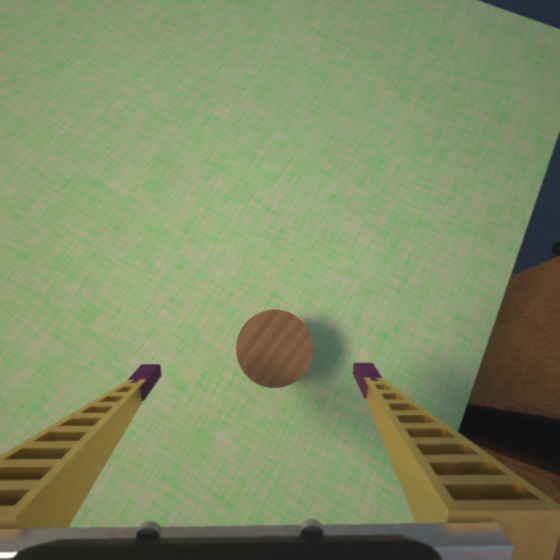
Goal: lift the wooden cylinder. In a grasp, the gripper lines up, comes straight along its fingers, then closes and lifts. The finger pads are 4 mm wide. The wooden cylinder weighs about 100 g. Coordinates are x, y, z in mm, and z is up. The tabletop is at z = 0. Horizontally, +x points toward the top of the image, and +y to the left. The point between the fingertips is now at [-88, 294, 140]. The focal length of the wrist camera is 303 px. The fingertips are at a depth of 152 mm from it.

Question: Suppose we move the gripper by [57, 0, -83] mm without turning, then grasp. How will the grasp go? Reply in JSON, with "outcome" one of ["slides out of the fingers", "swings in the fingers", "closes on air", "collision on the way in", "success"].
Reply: {"outcome": "closes on air"}

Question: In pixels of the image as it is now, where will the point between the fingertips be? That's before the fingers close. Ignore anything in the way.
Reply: [265, 297]

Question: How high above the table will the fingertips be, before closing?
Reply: 57 mm

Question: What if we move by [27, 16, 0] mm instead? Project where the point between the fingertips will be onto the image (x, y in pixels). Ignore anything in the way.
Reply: [227, 315]

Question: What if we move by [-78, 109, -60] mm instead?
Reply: [82, 502]

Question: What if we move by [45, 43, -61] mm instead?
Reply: [205, 306]

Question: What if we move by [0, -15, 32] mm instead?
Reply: [289, 368]
